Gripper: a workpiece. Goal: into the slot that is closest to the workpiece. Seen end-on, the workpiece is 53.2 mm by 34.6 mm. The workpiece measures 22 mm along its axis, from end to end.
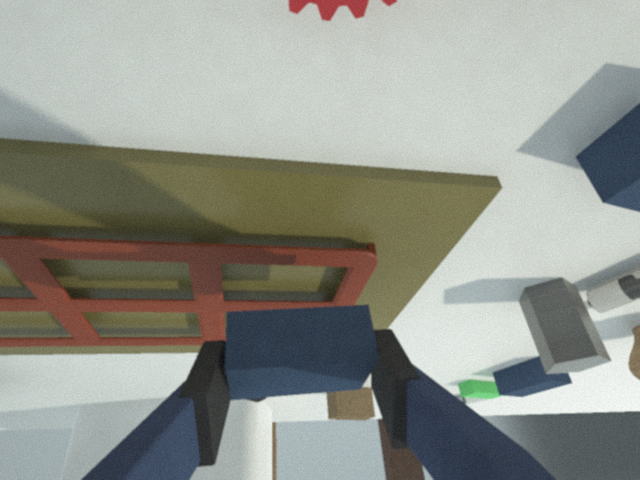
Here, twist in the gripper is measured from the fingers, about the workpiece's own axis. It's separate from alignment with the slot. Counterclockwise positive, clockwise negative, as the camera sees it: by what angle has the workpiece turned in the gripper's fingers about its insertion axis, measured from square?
-5°
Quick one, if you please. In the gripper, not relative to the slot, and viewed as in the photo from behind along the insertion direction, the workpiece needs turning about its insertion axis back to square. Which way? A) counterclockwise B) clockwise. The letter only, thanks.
A
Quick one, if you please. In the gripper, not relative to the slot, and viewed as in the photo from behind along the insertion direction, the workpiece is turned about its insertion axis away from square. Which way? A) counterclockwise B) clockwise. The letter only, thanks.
B
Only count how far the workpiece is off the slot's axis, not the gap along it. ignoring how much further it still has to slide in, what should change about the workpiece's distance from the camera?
make it farther
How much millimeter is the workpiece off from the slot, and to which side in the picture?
5.3 mm to the right
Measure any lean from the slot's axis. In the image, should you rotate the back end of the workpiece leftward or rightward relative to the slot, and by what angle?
Leftward, 2°
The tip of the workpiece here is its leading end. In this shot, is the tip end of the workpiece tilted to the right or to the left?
It's tilted to the left.
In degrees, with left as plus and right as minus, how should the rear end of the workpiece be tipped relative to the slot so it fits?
+2°
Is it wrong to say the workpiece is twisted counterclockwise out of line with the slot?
No
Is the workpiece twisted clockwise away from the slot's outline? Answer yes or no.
No
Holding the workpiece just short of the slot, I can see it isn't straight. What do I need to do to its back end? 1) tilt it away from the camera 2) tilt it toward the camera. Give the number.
1
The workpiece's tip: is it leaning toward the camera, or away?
away
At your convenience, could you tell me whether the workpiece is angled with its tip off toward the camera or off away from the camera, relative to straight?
Away
